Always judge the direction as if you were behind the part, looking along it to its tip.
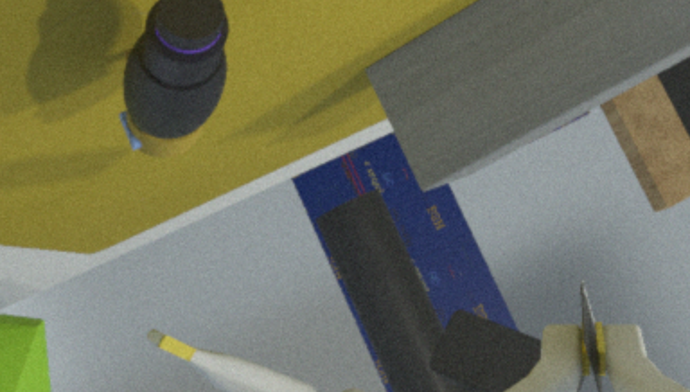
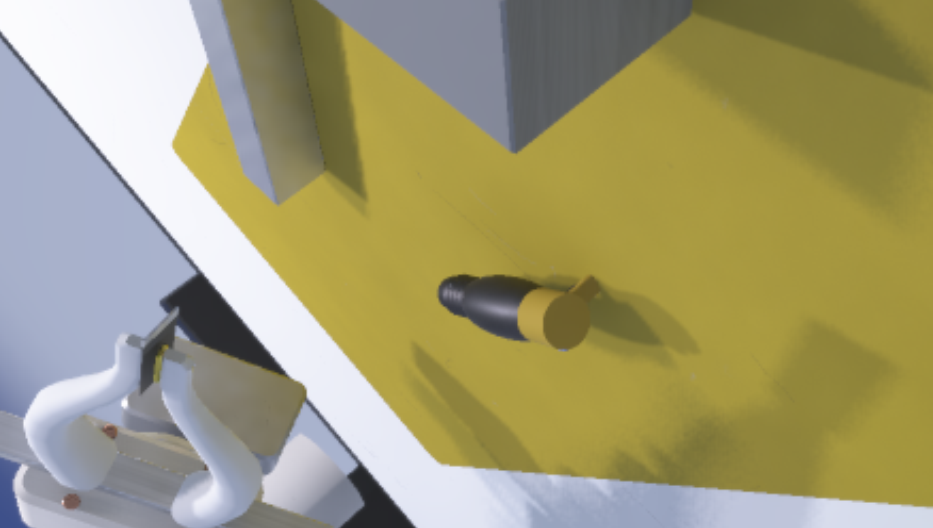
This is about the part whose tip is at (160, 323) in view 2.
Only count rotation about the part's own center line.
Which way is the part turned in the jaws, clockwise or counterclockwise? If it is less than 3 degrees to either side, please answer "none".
counterclockwise
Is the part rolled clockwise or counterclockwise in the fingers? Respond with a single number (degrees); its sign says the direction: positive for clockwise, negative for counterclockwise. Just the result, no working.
-16
